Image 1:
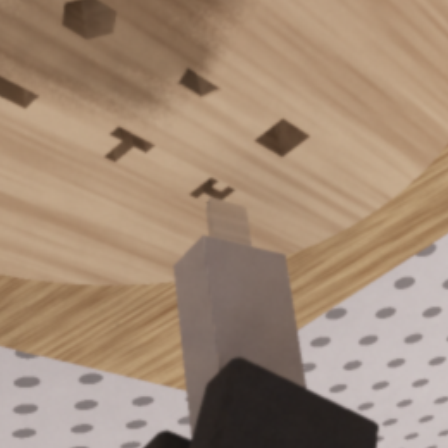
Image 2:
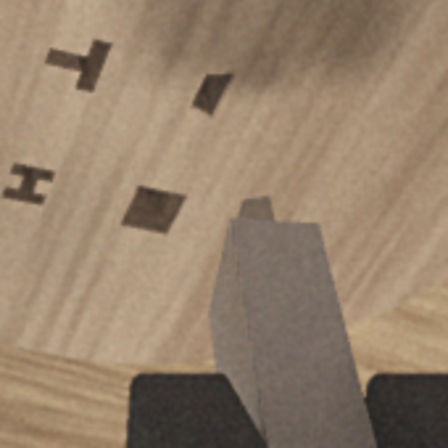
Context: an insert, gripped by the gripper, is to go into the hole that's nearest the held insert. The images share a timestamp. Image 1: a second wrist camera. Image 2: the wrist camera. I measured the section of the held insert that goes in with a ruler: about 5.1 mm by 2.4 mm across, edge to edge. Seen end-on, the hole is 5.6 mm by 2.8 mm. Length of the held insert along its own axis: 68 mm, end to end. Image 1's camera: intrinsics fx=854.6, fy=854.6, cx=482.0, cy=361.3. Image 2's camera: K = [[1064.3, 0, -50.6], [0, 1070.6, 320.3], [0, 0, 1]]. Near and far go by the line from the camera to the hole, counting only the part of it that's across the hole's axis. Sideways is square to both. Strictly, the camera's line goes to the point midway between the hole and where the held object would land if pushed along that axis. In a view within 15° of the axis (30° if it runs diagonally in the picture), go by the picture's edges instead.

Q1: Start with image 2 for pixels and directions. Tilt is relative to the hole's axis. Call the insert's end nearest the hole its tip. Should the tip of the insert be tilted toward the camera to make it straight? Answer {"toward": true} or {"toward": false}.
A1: {"toward": true}
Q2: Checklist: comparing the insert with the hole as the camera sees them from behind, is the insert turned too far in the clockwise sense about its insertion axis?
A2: No
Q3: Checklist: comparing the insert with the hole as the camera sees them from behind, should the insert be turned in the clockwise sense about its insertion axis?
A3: Yes
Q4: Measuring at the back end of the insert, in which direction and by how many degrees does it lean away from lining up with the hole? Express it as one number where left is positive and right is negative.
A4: +4°
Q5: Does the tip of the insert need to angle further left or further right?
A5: Further left
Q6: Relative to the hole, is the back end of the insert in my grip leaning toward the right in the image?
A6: No
